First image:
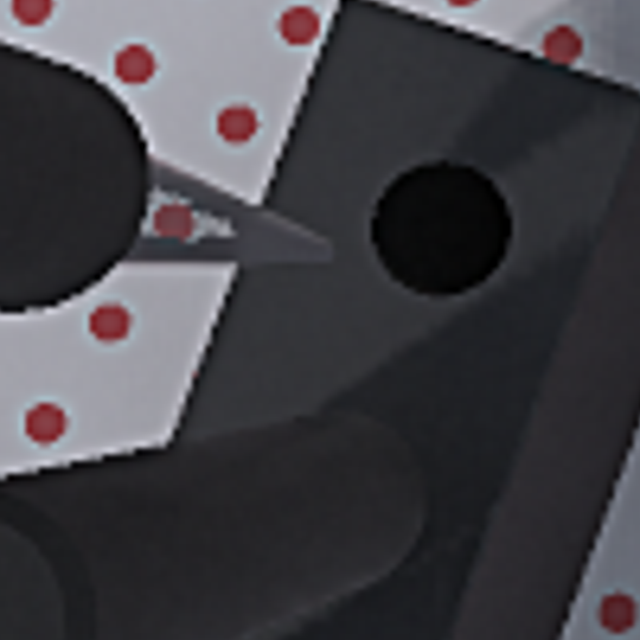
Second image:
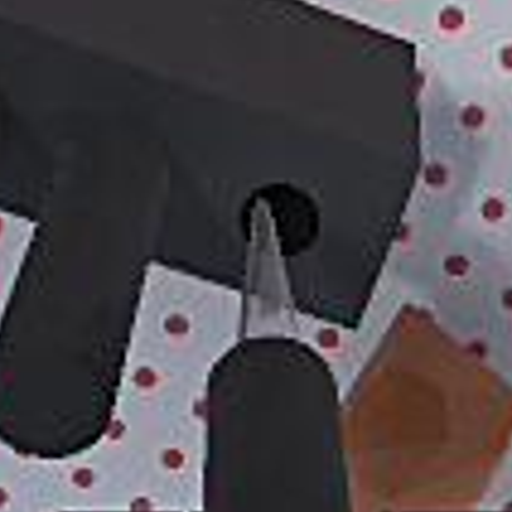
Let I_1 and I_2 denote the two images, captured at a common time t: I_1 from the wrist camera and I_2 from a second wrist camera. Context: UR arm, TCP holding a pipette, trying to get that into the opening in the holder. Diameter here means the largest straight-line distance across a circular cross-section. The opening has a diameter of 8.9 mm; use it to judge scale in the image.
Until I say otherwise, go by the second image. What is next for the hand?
Tilt the pipette's tail end 3.7 degrees to the left, pivoting on its tip. Shift the pipette 2.1 mm to the right and 4.8 mm further from the camera. Then slide it straight in.
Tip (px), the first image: (322, 251)
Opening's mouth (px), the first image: (441, 228)
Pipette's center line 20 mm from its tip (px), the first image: (212, 227)
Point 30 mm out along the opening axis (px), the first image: (302, 224)
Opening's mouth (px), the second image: (279, 221)
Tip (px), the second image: (261, 206)
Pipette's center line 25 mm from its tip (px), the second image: (266, 300)
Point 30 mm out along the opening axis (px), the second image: (267, 334)
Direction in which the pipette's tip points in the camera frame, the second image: [-0.11, -0.53, 0.84]
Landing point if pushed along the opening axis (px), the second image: (265, 177)
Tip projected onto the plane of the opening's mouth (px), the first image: (361, 251)

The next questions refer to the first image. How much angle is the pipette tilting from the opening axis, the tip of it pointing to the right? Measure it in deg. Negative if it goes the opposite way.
0.3
